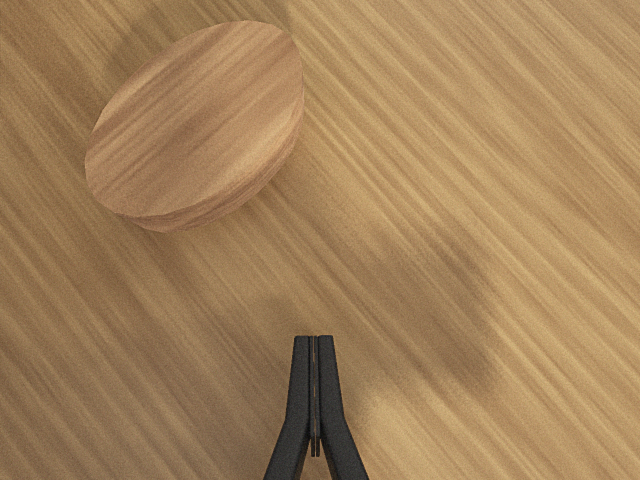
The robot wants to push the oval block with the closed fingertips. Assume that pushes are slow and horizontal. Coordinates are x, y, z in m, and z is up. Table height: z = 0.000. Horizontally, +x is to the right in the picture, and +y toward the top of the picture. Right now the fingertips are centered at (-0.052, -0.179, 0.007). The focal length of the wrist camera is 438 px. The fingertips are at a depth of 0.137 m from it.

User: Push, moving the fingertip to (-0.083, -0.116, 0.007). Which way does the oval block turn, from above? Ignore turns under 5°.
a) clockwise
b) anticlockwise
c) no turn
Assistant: c

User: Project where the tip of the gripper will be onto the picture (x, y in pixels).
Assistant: (224, 156)
